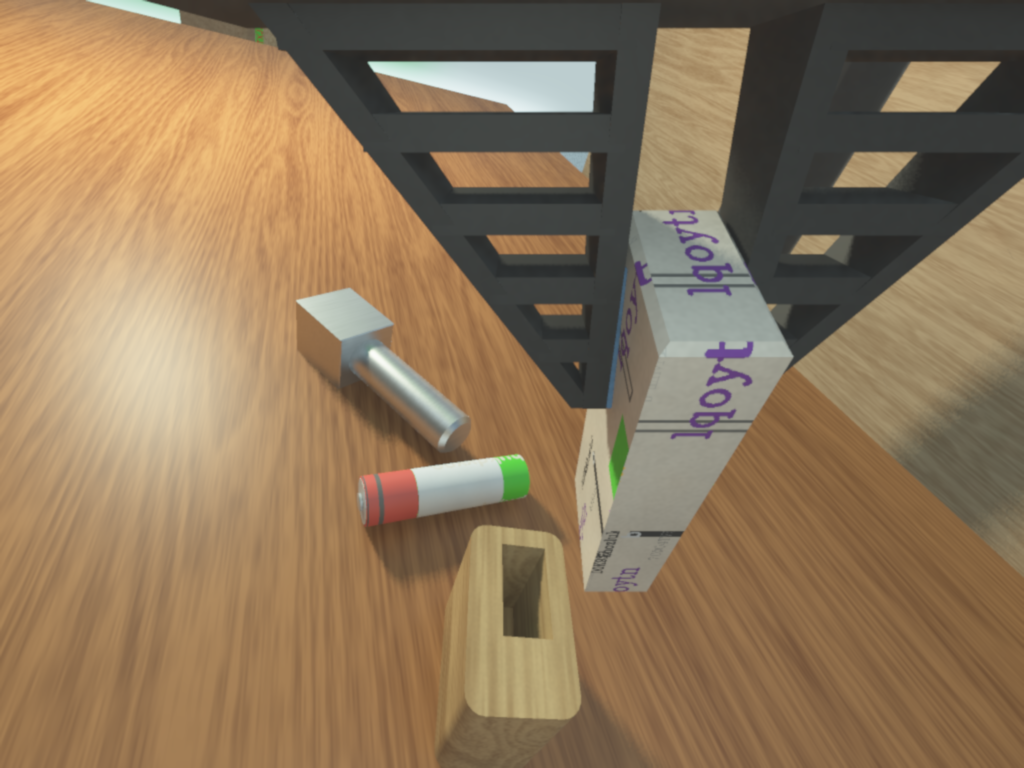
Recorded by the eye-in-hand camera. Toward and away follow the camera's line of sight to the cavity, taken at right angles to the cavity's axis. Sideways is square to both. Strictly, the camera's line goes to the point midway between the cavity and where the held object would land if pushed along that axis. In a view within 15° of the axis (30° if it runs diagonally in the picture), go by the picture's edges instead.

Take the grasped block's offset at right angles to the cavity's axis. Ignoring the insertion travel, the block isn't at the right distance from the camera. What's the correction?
Move it farther from the camera.
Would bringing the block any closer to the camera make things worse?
Yes
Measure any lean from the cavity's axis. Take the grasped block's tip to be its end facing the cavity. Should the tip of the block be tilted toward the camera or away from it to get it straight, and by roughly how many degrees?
Toward the camera, 17°
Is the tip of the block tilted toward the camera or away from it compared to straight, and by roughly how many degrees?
Away from the camera, 17°
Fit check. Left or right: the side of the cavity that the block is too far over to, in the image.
Right
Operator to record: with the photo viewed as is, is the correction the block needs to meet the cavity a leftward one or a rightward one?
Leftward
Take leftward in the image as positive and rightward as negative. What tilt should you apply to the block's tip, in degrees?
7°
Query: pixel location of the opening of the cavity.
(525, 588)
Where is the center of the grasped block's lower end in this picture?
(607, 532)
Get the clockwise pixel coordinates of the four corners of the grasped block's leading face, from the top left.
(579, 485), (623, 485), (639, 587), (588, 587)
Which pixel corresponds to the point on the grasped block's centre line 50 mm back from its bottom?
(658, 379)
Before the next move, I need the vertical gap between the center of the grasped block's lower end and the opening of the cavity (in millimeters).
37.7 mm
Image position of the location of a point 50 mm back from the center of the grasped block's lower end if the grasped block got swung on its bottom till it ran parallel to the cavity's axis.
(730, 346)
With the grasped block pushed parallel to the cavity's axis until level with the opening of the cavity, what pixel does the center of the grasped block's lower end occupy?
(553, 614)
